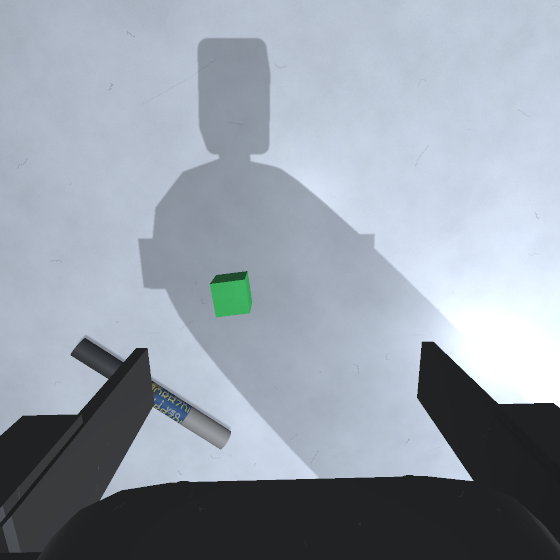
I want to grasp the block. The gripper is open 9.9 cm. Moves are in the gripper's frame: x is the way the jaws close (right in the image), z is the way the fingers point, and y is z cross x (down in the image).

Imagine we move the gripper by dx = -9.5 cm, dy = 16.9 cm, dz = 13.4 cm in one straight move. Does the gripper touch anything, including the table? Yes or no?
No

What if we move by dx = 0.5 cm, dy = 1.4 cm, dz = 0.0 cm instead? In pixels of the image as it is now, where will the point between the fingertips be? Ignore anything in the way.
(300, 405)

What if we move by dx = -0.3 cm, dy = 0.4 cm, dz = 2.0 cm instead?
(277, 357)
